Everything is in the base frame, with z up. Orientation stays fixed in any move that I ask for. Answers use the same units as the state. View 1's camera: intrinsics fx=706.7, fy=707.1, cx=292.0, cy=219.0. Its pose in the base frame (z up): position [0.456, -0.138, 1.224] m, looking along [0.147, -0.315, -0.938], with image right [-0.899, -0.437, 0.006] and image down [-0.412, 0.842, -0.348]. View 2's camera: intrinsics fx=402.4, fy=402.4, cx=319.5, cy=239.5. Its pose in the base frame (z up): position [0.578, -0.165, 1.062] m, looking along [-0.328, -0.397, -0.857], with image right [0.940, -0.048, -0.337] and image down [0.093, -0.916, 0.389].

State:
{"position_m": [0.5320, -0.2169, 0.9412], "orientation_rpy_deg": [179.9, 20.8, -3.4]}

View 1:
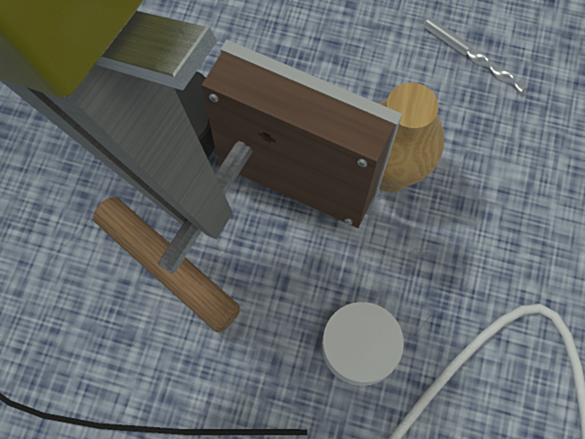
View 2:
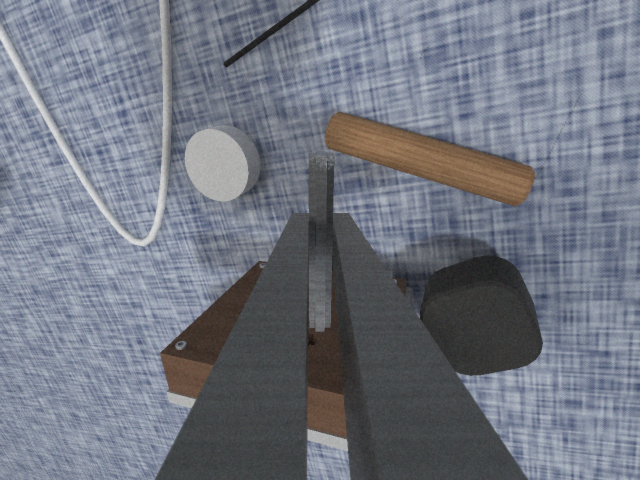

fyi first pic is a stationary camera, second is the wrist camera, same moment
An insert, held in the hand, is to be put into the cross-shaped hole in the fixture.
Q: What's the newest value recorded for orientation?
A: [179.9, 20.8, -3.4]
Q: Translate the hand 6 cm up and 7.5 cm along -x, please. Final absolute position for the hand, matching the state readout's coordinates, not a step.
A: [0.4570, -0.2169, 1.0012]
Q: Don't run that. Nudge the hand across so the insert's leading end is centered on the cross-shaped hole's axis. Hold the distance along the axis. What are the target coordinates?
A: [0.5258, -0.2169, 0.9404]
